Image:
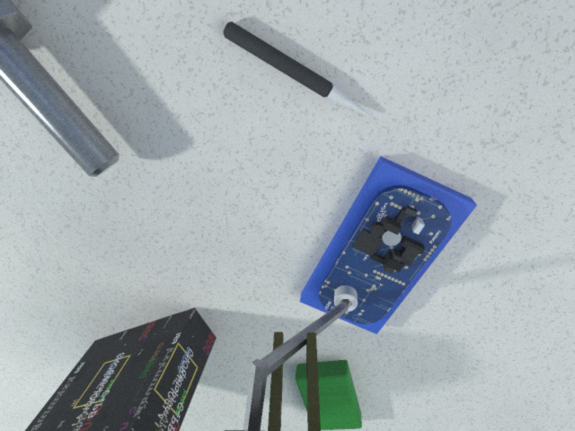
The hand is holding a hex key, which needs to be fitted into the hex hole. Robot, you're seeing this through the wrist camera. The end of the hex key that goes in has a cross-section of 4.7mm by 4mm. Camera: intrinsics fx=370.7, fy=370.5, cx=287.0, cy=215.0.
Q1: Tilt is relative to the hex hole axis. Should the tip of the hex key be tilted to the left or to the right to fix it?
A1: The tip should be tilted to the left.

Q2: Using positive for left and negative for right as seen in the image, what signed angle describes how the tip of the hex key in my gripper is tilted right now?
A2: -17.5°

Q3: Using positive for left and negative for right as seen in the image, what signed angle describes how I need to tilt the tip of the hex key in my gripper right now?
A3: 17.5°

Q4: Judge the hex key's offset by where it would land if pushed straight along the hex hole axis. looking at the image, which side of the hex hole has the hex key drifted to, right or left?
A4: left

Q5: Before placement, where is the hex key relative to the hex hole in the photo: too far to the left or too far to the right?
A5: It's too far to the left.

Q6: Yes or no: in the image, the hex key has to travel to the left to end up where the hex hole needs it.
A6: No

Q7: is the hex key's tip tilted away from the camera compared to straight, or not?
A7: yes

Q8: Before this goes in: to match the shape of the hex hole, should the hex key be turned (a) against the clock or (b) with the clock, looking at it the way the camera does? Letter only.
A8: b

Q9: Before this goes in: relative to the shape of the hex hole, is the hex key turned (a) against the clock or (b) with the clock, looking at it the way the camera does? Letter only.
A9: a
